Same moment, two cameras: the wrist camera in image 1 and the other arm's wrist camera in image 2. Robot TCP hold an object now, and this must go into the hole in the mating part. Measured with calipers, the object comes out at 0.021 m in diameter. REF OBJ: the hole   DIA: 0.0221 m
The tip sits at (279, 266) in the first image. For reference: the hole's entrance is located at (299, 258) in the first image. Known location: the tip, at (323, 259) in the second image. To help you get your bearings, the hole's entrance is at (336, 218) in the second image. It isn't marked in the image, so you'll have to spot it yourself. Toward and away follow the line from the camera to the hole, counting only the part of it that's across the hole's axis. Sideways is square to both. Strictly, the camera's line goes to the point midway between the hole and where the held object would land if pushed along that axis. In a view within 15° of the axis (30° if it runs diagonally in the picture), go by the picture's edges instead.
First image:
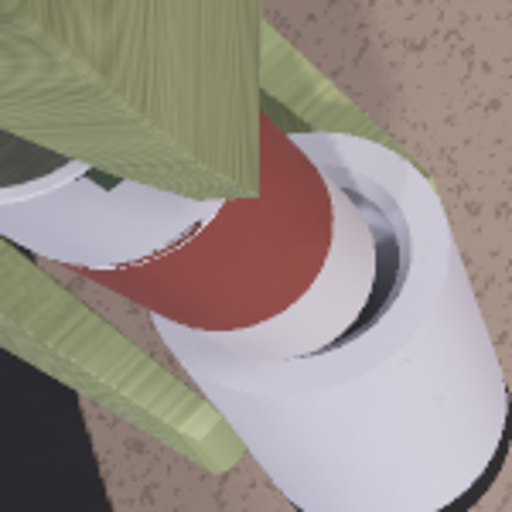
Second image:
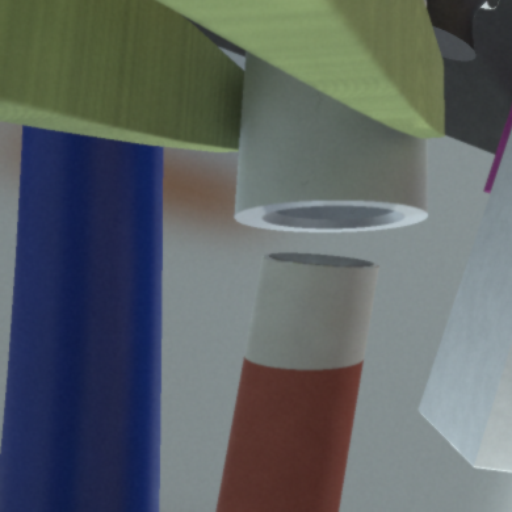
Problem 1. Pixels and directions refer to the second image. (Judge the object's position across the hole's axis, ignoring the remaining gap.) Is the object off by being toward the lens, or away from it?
Away from the lens, 4.3 mm.

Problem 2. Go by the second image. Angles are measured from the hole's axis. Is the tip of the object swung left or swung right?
It's swung right.

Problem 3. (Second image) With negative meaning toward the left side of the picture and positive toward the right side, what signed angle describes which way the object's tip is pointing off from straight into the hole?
+7.3°

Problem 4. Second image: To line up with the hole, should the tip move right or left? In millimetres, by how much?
2.2 mm right

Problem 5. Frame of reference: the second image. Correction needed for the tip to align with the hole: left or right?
right

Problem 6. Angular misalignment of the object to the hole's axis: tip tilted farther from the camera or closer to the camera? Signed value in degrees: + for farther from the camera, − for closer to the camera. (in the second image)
-12.7

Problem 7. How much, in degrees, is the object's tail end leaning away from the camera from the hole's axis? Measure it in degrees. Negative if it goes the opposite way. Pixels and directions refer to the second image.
12.7
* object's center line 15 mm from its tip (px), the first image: (237, 236)
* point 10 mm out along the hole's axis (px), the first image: (276, 217)
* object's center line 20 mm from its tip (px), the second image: (305, 362)
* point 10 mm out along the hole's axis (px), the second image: (335, 269)
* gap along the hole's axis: 7.4 mm
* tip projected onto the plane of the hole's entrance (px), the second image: (324, 222)
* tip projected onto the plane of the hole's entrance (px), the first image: (296, 295)
